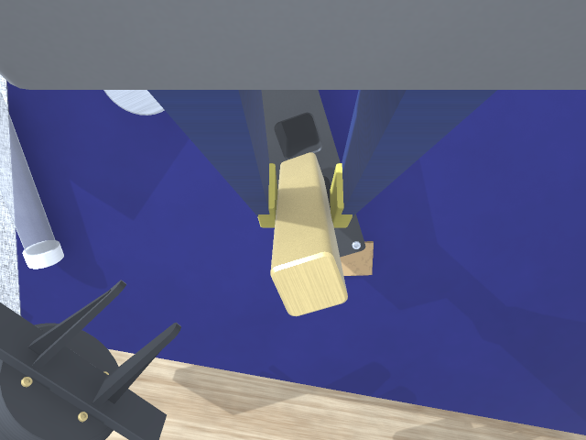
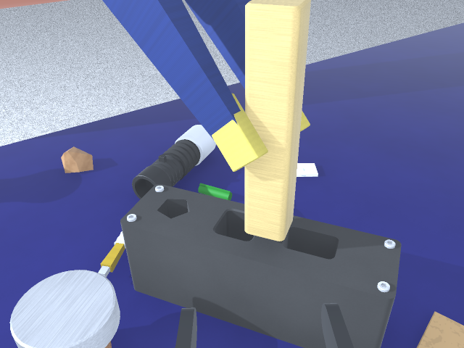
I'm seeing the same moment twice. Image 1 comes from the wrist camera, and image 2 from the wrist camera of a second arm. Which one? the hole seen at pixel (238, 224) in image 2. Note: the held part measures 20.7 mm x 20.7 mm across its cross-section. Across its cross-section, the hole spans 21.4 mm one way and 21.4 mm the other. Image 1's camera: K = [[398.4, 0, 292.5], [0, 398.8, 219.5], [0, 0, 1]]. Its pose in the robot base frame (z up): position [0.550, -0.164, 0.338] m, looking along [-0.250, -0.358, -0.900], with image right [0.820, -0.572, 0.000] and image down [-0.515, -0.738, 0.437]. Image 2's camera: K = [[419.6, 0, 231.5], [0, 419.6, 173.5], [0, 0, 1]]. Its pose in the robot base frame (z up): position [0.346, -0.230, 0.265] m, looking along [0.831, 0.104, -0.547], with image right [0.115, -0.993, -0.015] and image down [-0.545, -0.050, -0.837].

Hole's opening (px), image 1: (298, 137)
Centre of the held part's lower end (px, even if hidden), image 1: (302, 173)
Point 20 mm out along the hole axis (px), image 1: (299, 146)
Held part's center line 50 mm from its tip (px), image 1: (304, 210)
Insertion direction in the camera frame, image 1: [0.00, -0.44, 0.90]
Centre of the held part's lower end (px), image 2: (269, 226)
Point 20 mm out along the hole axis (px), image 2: (238, 194)
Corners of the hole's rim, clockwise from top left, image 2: (228, 208), (263, 216), (250, 241), (212, 231)
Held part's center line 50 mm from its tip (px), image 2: (272, 139)
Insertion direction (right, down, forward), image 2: [0.01, 0.84, 0.55]
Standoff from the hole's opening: 7.4 mm
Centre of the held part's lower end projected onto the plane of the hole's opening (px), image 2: (268, 237)
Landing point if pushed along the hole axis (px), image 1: (302, 169)

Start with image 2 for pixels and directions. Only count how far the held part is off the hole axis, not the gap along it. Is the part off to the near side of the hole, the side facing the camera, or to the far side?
near

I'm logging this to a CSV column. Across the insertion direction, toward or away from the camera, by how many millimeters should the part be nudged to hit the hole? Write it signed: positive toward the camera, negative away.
-9.9

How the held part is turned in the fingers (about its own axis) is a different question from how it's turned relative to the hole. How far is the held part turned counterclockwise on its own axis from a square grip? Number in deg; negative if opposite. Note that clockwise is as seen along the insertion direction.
20

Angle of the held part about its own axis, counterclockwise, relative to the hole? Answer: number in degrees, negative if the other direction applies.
1

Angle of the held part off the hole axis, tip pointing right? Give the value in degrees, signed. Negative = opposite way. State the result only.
0

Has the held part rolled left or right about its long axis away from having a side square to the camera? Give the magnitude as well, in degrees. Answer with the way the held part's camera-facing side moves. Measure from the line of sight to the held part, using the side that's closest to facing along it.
Left, 16°
